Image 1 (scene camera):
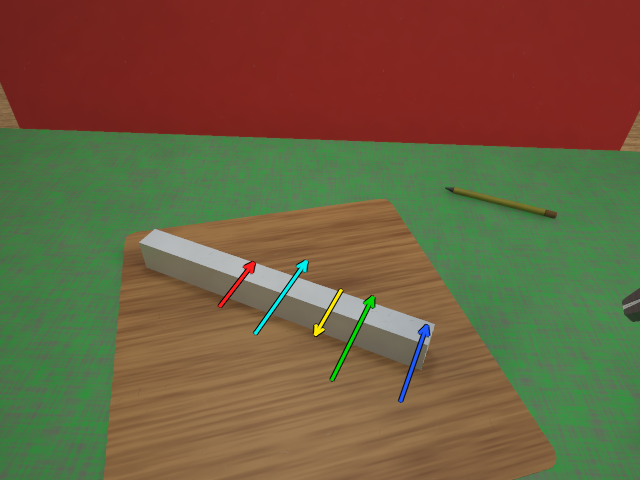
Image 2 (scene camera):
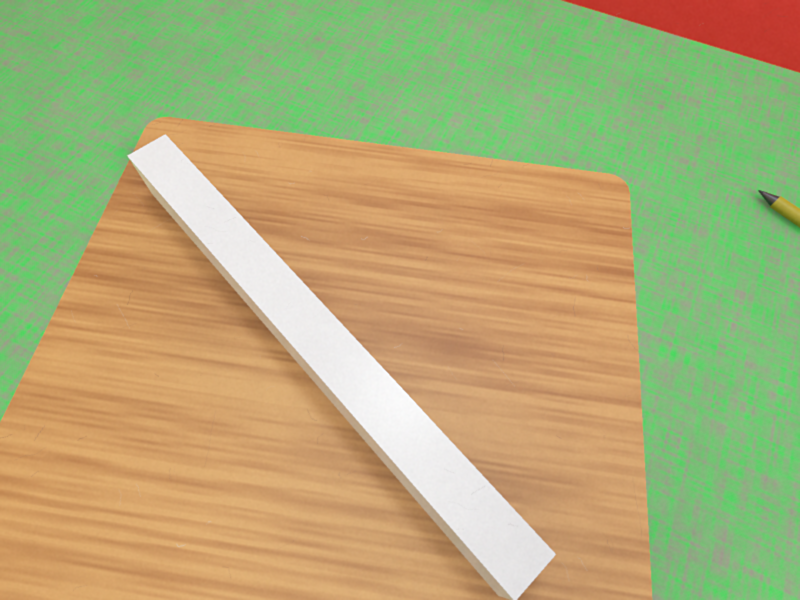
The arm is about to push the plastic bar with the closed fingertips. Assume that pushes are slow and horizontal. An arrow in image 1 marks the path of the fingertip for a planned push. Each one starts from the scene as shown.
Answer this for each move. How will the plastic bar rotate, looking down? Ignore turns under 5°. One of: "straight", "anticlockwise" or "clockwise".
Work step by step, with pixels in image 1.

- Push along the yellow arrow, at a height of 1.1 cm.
Center of mass: [275, 292]
Path: [341, 290] to [315, 334]
Looking along the push, its line passes 5.0 cm left of the center of mass.
Pushing on the left turns it clockwise.
Answer: clockwise

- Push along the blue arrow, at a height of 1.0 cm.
Center of mass: [275, 292]
Path: [400, 400] to [426, 326]
Looking along the push, its line passes 13.0 cm right of the center of mass.
Pushing on the right turns it counterclockwise.
Answer: anticlockwise

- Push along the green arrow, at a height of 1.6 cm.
Center of mass: [275, 292]
Path: [332, 379] to [372, 297]
Looking along the push, its line passes 8.0 cm right of the center of mass.
Pushing on the right turns it counterclockwise.
Answer: anticlockwise
